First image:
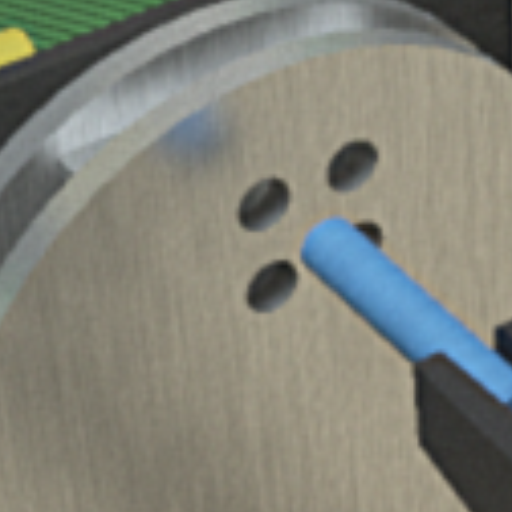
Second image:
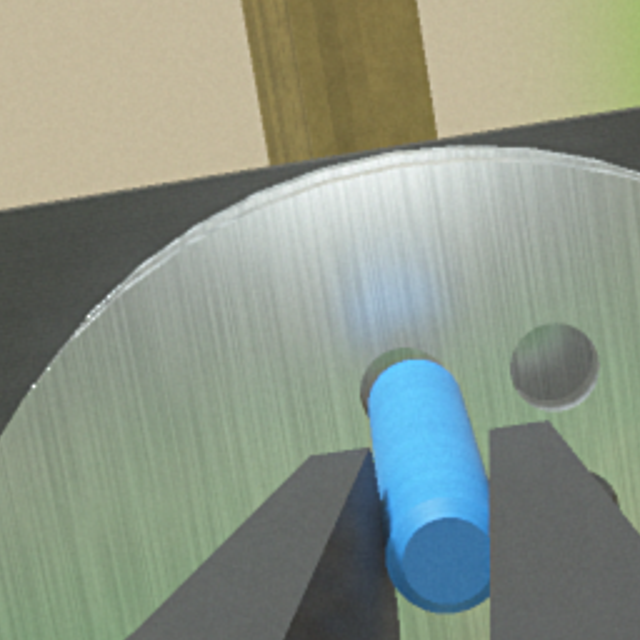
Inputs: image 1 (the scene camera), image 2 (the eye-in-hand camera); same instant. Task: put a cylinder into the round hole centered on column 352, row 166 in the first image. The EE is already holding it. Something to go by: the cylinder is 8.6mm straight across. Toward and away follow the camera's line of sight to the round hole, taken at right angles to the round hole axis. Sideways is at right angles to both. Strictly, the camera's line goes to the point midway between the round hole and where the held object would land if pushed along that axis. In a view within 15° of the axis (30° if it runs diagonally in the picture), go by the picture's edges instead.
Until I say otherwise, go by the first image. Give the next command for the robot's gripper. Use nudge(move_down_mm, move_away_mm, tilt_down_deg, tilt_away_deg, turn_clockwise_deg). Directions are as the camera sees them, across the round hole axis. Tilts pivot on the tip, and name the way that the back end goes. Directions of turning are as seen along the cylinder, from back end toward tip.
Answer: nudge(-10.7, 9.5, -1, -2, 0)
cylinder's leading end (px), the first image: [322, 240]
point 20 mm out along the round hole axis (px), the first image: [432, 231]
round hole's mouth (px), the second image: [554, 367]
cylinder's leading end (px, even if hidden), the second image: [415, 403]
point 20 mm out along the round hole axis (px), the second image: [580, 409]
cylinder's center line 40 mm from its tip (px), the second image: [444, 539]
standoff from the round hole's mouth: 14 mm
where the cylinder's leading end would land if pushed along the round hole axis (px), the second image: [409, 374]
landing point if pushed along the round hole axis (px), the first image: [267, 193]
